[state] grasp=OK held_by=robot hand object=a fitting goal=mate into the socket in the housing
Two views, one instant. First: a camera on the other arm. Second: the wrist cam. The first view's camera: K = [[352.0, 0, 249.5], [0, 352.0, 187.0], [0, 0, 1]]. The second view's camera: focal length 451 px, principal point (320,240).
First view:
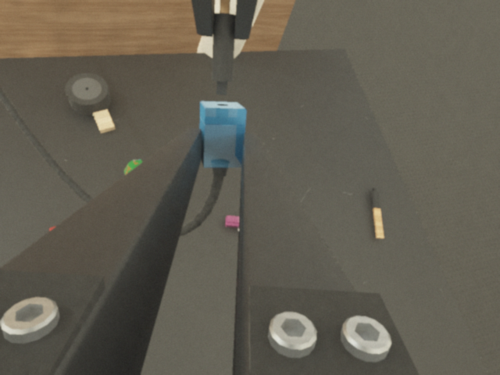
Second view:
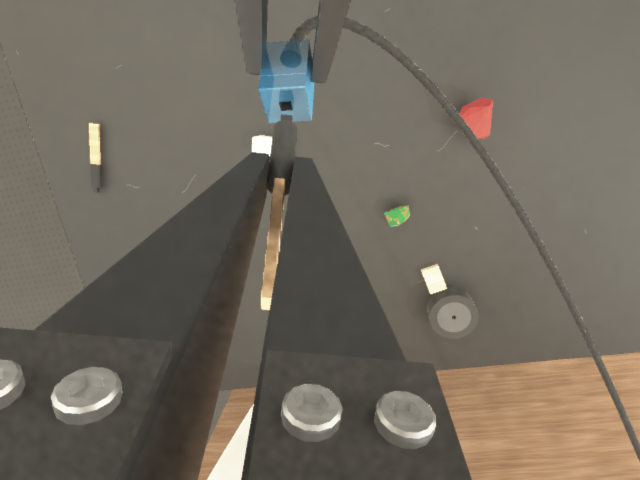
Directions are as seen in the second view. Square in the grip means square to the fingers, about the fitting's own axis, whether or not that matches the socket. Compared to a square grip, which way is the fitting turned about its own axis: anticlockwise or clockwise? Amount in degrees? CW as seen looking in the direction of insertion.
Can't tell exactly from this view: somewhere between 14 degrees clockwise and 14 degrees anticlockwise. A closer look or another angle would help.
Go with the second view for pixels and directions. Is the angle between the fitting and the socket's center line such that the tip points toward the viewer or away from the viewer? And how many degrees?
0 degrees
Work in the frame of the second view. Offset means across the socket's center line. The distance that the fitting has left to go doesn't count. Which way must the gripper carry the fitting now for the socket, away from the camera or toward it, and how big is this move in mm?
Toward the camera, 2 mm.
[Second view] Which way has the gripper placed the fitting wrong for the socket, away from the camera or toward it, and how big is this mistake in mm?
Away from the camera, 2 mm.
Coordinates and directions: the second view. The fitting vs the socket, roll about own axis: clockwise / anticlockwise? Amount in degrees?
Can't tell exactly from this view: probably between 18 degrees clockwise and 10 degrees anticlockwise. A closer look or another angle would help.
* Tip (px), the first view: (221,94)
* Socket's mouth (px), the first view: (222,104)
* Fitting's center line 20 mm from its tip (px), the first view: (223,40)
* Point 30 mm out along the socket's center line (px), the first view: (225,22)
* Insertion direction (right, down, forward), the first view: [-0.07, 0.93, 0.37]
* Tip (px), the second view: (286,118)
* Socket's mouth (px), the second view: (285,106)
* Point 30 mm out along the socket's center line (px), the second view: (278,175)
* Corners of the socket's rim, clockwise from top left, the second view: (278,101), (290,101), (293,110), (280,111)
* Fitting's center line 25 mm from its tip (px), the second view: (280,176)
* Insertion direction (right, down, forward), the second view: [0.04, -0.87, 0.48]
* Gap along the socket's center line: 4 mm
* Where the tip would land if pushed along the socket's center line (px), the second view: (287,110)
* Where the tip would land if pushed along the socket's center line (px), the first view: (221,104)
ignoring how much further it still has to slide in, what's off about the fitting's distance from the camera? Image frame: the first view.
it's too far
